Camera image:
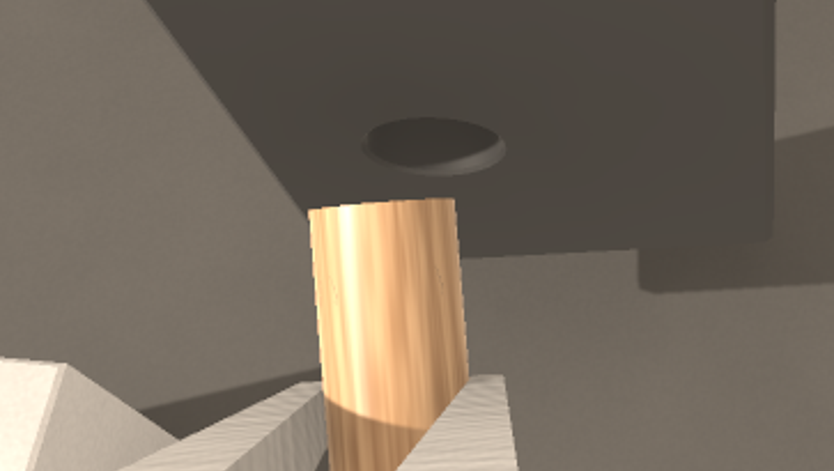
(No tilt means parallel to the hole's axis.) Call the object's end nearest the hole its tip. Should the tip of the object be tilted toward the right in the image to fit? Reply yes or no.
yes

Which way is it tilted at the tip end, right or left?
left

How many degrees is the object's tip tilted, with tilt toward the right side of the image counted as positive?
-6.8°

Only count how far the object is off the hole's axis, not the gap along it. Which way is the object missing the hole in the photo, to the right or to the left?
It's missing it to the left.

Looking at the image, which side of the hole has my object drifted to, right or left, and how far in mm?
Left, 5 mm

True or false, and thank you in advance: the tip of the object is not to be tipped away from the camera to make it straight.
False

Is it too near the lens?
Yes

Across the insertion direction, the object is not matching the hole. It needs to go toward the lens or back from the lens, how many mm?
Back from the lens, 8 mm.
